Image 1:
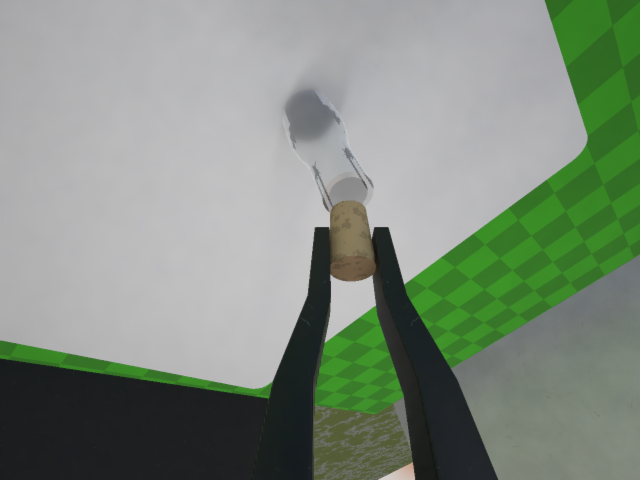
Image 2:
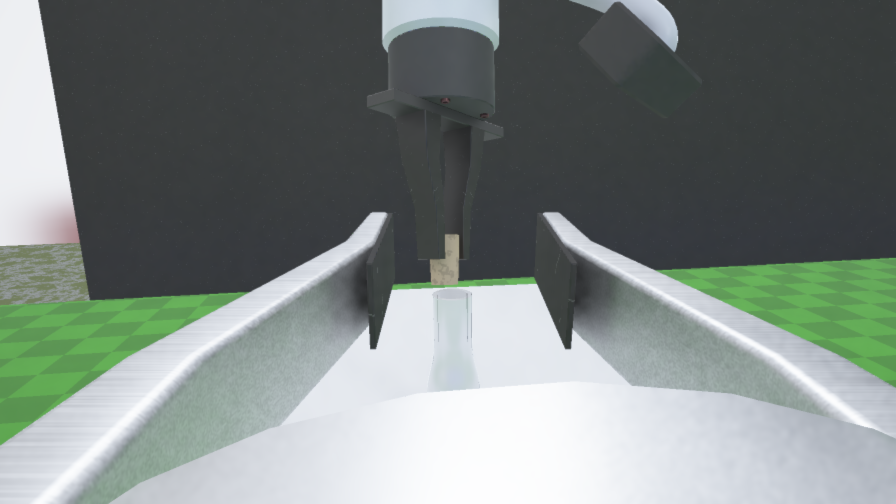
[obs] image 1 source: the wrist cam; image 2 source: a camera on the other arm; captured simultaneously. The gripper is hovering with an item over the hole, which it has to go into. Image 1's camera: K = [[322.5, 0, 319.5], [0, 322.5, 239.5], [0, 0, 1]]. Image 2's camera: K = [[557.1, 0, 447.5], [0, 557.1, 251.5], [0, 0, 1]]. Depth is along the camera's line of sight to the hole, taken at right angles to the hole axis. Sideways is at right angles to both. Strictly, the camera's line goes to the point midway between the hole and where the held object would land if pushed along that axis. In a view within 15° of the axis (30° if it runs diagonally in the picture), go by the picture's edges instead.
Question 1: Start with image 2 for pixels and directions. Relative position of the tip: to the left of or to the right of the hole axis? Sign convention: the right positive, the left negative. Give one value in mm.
-4
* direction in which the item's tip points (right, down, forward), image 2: [0.02, 1.00, -0.04]
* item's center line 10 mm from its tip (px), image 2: (444, 265)
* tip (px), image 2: (444, 284)

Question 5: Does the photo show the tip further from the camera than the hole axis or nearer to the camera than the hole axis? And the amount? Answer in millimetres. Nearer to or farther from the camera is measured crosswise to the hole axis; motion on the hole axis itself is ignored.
4 mm further

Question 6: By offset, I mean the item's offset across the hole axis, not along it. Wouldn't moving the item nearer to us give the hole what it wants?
Yes
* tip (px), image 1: (348, 213)
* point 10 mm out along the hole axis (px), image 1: (355, 209)
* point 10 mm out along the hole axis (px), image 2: (451, 275)
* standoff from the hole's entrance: 4 mm

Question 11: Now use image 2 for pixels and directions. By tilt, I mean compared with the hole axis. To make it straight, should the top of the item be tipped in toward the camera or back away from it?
It should be tipped 16 degrees in toward the camera.

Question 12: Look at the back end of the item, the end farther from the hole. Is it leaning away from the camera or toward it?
Away
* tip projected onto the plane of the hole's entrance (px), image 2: (444, 291)
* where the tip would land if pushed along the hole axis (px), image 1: (345, 207)
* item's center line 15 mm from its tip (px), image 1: (350, 243)
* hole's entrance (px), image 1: (348, 195)
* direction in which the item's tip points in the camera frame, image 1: [0.00, -0.79, 0.62]
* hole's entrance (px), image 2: (452, 294)
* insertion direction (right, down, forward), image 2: [0.02, 0.97, 0.23]

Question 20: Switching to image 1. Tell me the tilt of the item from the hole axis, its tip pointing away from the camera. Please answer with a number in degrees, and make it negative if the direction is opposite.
-4

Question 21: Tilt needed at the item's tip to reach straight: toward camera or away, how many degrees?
Away, 4°
